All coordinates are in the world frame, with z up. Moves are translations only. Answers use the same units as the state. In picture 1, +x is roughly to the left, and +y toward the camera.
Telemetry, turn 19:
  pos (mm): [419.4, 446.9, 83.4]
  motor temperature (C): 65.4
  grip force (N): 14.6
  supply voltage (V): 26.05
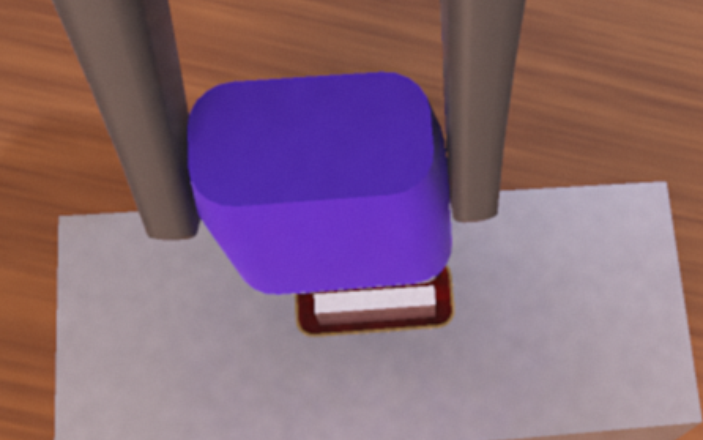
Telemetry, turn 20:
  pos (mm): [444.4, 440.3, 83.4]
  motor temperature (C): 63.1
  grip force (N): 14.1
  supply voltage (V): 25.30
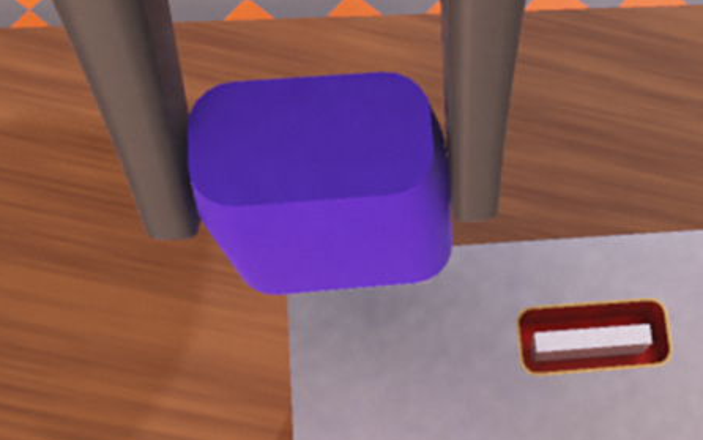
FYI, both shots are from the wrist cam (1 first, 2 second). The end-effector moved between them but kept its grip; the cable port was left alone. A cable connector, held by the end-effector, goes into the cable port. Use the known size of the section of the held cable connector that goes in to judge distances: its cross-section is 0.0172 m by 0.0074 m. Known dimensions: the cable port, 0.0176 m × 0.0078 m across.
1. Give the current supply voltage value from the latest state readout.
25.30 V

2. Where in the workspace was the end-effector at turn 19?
[419.4, 446.9, 83.4]

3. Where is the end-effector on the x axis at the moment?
444.4 mm

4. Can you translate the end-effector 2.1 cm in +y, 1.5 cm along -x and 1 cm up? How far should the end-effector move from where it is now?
[-15.0, 21.0, 10.0]
